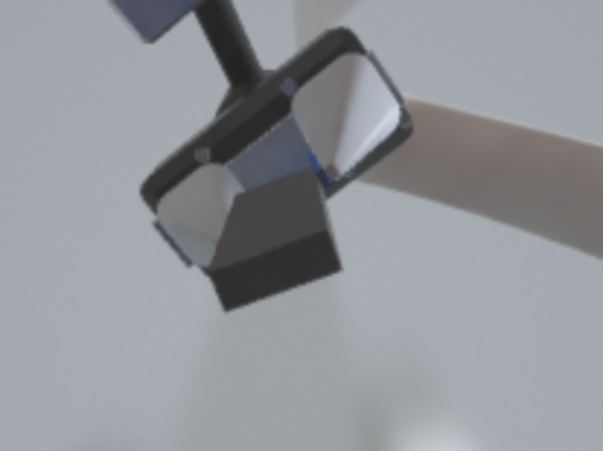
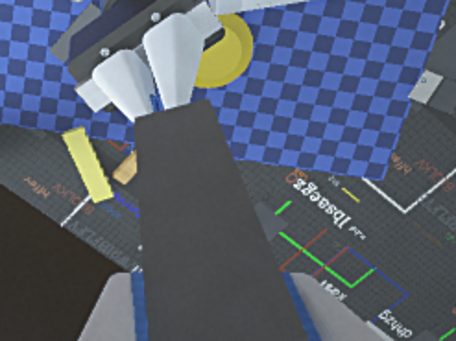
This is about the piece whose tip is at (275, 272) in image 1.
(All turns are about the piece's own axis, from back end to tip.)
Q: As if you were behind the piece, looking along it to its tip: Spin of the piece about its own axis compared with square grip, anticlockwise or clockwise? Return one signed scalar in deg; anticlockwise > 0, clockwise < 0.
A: 17
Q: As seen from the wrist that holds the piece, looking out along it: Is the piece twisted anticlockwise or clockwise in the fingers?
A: Anticlockwise
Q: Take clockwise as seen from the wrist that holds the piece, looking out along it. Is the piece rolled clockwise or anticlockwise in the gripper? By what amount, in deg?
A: 17 degrees anticlockwise
